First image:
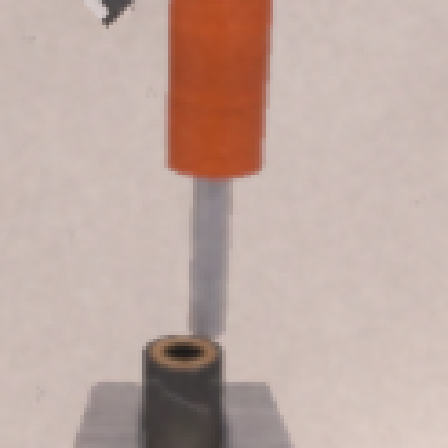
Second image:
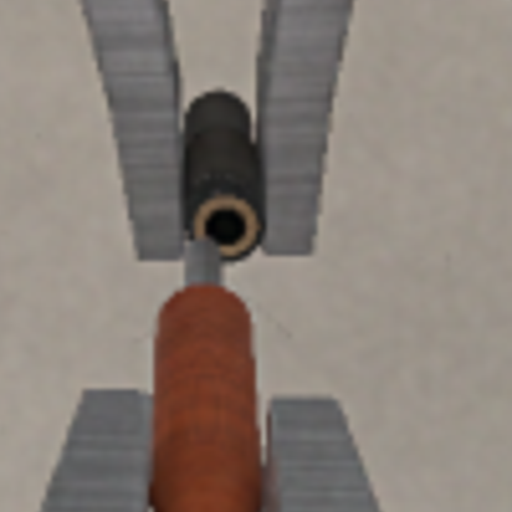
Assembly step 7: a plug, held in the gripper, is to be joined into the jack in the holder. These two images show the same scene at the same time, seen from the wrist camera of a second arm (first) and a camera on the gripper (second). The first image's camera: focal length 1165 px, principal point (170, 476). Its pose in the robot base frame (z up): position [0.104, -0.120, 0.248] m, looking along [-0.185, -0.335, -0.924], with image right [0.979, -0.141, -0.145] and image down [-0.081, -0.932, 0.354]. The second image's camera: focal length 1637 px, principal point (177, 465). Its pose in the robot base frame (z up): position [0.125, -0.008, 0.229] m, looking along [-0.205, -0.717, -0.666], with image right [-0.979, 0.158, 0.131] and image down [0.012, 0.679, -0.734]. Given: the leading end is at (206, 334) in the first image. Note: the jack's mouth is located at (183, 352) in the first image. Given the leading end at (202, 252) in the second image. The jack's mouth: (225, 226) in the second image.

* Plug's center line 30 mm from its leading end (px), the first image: (219, 34)
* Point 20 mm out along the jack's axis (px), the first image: (187, 160)
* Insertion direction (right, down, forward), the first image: [-0.01, 0.84, 0.54]
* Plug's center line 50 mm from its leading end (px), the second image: (206, 506)
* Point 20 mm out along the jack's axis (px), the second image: (231, 308)
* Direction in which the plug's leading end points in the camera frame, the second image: [0.01, -0.52, 0.86]
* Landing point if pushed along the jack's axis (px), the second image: (202, 249)
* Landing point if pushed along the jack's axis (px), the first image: (206, 341)
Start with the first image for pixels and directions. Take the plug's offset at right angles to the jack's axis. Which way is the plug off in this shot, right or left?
It's off to the right.
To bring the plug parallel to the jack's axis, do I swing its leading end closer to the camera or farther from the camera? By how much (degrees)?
0 degrees
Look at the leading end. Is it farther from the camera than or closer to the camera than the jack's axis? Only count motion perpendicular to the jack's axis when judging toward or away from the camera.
Farther
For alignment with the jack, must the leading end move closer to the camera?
Yes
